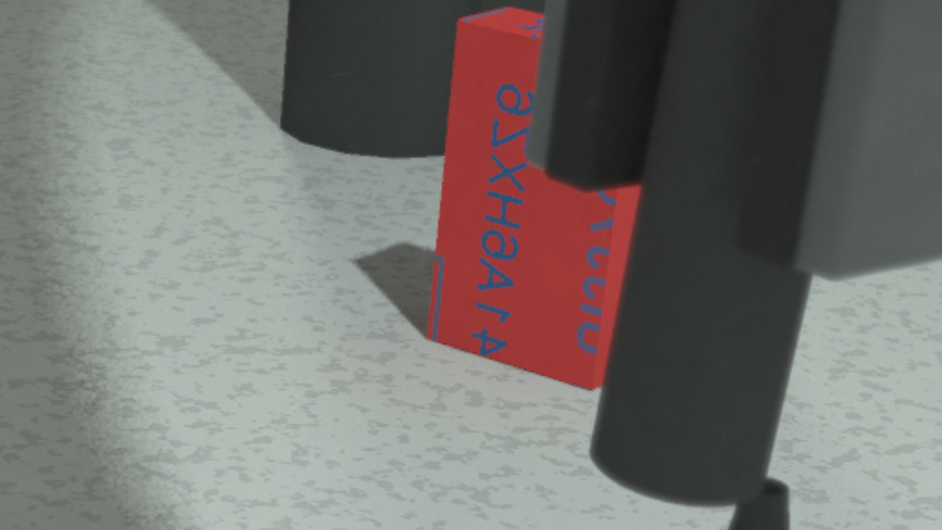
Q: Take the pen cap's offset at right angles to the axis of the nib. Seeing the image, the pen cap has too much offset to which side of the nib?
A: The left
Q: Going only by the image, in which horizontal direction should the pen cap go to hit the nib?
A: Rightward
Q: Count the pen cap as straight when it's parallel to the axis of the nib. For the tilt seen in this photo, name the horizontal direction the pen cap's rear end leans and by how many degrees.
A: Right, 3°
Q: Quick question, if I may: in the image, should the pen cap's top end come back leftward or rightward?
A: It should come back 3° leftward.
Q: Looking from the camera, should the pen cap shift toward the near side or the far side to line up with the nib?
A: Far side
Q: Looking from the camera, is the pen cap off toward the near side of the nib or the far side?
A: Near side
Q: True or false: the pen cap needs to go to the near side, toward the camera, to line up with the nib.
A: False
